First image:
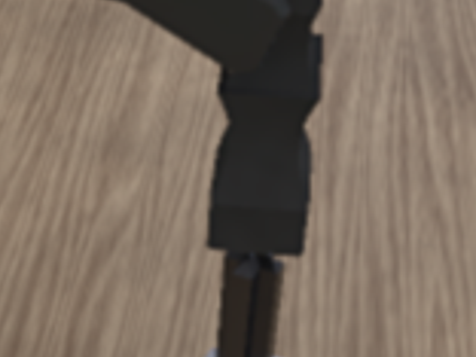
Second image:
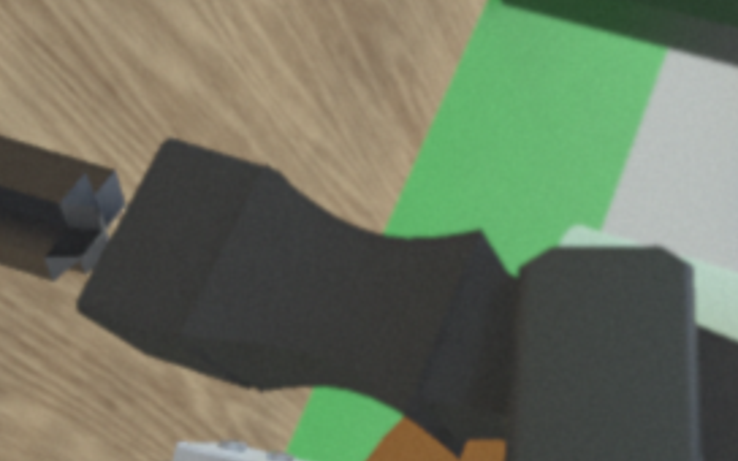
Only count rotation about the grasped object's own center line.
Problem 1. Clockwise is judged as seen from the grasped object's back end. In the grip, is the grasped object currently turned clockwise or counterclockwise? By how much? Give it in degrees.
Counterclockwise, 20°

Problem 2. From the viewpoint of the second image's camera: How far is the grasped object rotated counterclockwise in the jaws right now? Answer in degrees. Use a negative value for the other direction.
+20

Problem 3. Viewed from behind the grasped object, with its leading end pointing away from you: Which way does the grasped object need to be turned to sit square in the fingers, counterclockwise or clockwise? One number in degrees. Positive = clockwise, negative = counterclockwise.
+20
